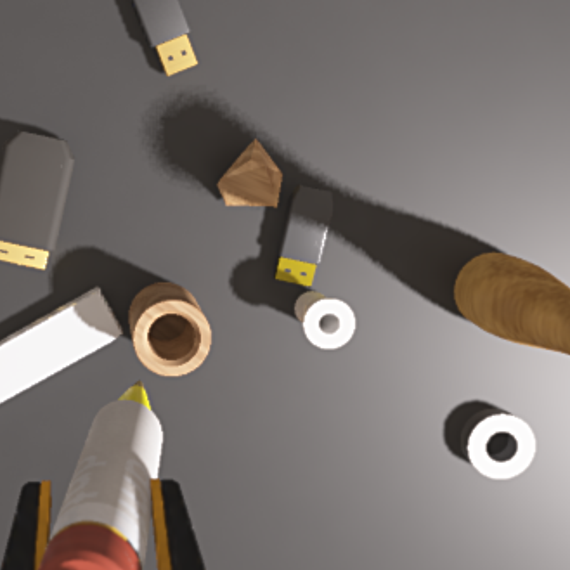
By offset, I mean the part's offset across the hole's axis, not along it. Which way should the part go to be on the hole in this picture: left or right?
right

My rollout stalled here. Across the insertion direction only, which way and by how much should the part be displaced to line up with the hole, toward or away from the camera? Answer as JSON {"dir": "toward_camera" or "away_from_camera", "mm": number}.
{"dir": "away_from_camera", "mm": 8.9}

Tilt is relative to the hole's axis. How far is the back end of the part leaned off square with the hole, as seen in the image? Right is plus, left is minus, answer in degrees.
-8.4°

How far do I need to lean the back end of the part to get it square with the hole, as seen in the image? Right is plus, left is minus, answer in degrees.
8.4°

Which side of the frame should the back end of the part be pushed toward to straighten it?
Right
